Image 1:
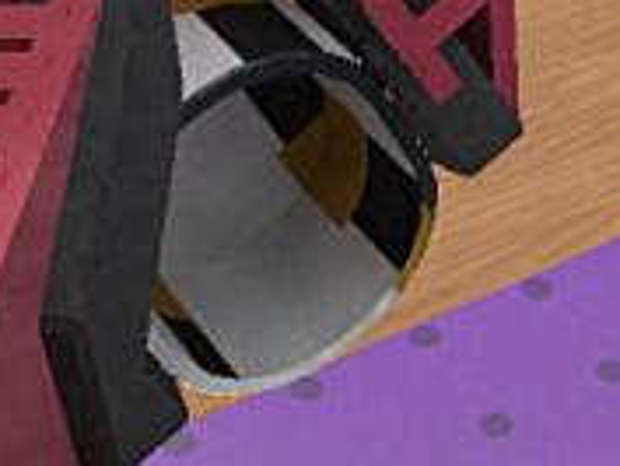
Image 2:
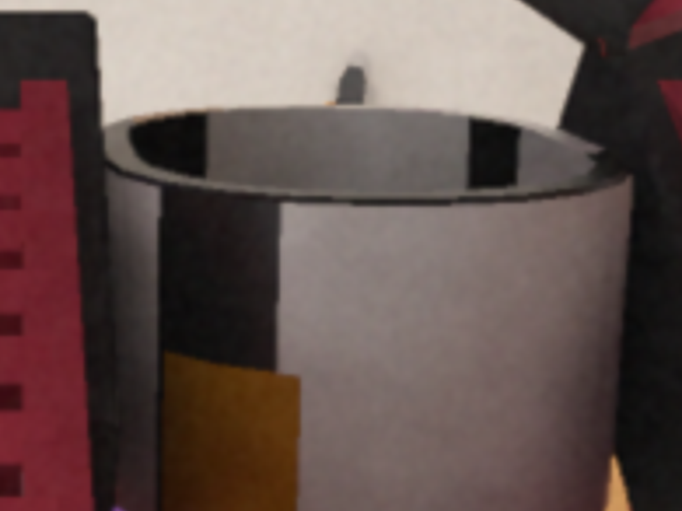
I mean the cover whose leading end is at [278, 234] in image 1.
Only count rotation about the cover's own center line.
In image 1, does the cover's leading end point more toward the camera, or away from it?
toward
